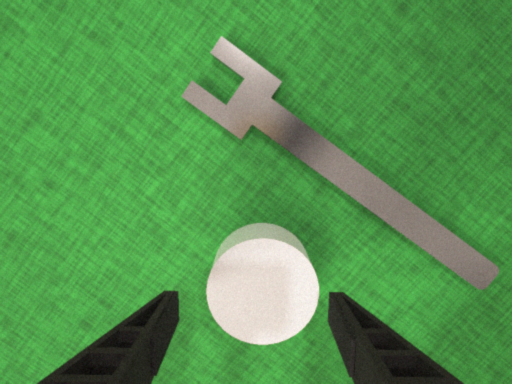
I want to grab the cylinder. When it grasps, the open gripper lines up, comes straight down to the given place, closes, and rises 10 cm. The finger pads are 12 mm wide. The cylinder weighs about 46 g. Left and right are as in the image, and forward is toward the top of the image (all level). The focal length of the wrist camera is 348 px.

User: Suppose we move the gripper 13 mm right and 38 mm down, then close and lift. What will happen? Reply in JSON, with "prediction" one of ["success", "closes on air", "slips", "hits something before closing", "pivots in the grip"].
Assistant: {"prediction": "hits something before closing"}

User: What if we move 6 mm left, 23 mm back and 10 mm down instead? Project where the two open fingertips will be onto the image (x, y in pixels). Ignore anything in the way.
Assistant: [171, 346] and [307, 347]

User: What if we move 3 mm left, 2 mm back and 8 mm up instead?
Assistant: [166, 321] and [325, 322]

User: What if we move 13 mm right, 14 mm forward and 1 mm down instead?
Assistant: [213, 268] and [363, 269]

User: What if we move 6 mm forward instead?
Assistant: [178, 290] and [328, 291]
